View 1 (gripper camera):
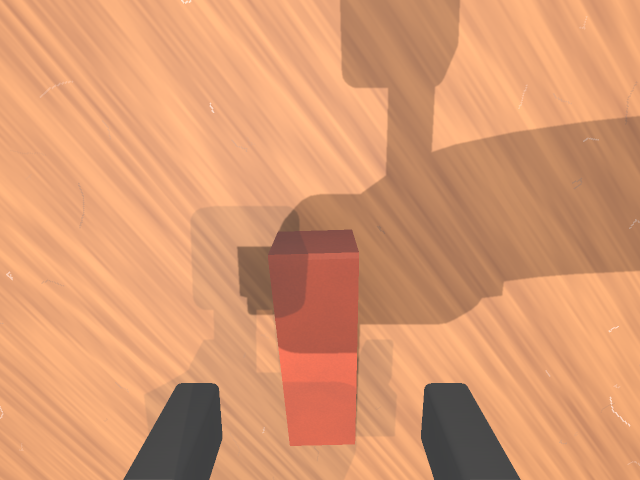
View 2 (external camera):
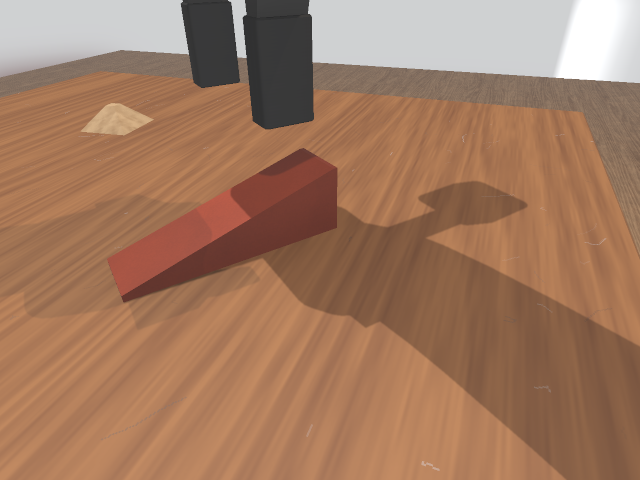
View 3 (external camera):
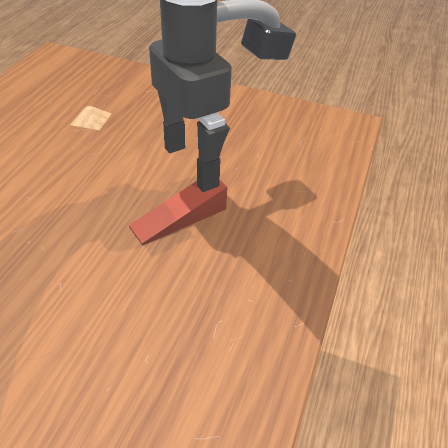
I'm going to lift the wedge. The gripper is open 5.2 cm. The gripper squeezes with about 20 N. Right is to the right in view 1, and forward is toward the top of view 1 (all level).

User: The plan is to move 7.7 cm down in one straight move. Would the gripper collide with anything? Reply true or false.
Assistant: true

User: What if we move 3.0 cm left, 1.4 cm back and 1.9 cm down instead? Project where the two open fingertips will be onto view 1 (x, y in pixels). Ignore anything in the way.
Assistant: (142, 410) and (308, 410)

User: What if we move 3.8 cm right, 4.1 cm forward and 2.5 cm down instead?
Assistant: (361, 235) and (539, 235)

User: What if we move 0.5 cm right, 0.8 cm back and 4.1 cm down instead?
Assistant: (263, 356) and (407, 356)
